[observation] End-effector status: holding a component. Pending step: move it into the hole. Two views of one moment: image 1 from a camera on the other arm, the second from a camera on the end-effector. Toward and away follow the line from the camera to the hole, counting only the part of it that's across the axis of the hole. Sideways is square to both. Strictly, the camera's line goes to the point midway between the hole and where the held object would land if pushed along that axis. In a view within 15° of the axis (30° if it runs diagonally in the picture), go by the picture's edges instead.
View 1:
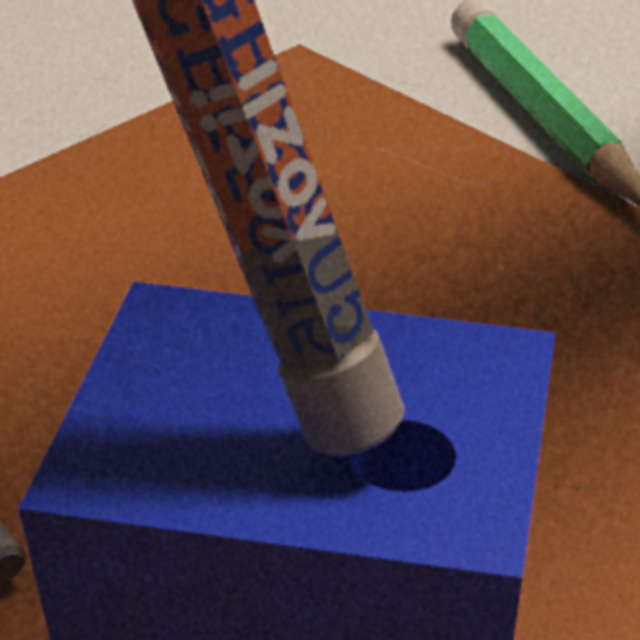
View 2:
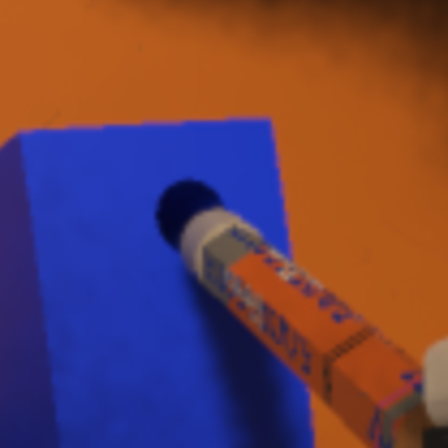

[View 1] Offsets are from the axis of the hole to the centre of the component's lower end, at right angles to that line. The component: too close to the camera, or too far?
Too close
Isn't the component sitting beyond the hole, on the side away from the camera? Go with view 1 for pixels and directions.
No
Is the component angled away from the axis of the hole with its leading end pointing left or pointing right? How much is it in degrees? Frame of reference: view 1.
20 deg right
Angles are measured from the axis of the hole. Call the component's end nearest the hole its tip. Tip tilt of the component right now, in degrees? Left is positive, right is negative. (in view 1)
-20°
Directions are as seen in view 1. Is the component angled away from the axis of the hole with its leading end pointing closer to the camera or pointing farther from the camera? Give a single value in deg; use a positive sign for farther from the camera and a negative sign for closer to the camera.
-12
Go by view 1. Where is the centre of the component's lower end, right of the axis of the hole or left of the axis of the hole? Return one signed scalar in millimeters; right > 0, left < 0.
-4.2
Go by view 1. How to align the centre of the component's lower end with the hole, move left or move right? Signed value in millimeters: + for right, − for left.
4.2
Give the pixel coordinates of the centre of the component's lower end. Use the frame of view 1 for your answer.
[358, 433]
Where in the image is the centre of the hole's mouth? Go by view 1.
[402, 454]
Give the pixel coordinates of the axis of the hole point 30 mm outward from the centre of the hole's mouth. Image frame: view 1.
[414, 176]
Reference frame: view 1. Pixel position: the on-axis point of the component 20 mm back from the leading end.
[283, 238]
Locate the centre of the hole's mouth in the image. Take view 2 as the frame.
[192, 218]
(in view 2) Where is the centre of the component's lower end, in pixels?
[214, 244]
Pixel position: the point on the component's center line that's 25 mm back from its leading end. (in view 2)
[271, 293]
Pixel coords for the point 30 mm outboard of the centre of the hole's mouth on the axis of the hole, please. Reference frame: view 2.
[287, 174]
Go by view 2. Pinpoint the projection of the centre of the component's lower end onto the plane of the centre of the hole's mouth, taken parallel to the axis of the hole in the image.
[205, 248]
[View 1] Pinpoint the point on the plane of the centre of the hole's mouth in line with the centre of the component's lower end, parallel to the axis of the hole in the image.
[358, 458]
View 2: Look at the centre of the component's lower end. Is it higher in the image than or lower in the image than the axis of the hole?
Lower
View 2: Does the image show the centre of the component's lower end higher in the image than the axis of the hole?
No
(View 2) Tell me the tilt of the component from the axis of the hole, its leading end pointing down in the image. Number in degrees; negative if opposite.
-18
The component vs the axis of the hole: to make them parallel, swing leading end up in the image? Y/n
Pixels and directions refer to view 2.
No
